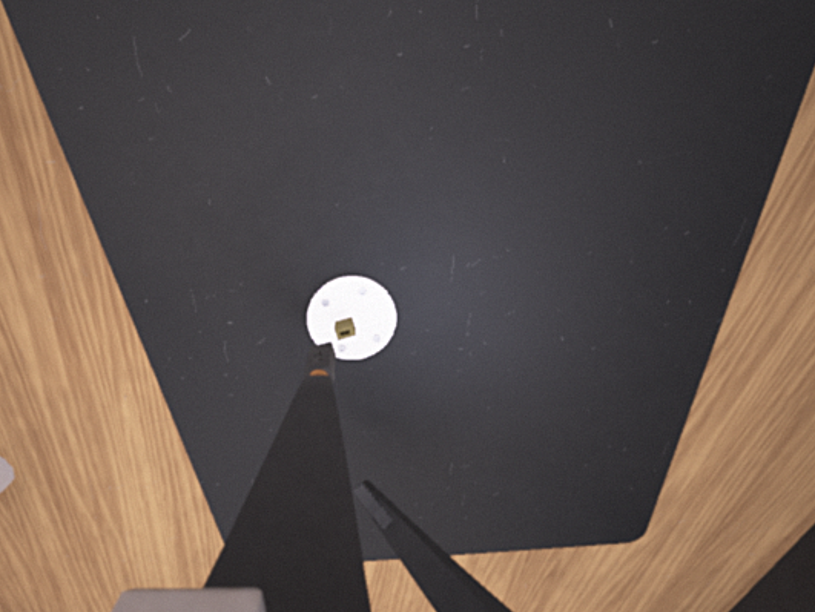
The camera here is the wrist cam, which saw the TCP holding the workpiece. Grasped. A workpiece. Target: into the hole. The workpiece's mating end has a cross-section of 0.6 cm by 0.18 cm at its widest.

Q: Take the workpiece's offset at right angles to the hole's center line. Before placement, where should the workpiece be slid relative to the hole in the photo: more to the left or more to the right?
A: It should be slid more to the right.

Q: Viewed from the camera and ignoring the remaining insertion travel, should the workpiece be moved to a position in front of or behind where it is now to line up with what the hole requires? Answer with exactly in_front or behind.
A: in_front

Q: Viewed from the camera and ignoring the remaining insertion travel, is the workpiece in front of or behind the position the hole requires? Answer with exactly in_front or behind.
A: behind

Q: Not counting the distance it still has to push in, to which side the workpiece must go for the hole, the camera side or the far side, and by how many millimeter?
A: To the camera side, 4.0 mm.
